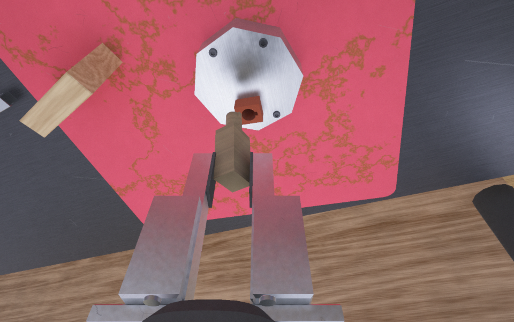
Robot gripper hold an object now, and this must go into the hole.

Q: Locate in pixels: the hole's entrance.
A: x=248, y=115

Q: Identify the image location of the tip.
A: x=232, y=116

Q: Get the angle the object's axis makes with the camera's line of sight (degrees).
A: 44 degrees

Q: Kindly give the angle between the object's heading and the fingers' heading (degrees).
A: 12 degrees

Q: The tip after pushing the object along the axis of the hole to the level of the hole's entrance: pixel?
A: x=235, y=104

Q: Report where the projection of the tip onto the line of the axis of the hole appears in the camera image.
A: x=247, y=126

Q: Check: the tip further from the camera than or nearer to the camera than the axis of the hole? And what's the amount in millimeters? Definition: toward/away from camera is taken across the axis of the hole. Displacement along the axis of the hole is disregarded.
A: nearer, 6.4 mm

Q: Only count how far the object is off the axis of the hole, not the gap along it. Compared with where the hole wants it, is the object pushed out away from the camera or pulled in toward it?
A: Pulled in

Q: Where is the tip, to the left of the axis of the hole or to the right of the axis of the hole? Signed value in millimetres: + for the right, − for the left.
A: -10.3

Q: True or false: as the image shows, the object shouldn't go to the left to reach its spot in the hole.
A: True

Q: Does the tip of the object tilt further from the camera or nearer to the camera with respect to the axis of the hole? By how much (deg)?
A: nearer, 10 degrees

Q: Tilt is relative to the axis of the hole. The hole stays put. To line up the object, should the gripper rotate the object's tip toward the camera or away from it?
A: Rotate the tip 10° away from the camera.

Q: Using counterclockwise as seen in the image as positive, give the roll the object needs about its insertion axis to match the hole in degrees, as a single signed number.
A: -20

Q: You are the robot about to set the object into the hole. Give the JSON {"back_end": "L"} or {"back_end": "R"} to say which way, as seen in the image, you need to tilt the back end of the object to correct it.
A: {"back_end": "L"}

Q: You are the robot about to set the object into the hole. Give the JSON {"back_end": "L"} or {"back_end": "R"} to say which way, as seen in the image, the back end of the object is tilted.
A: {"back_end": "R"}
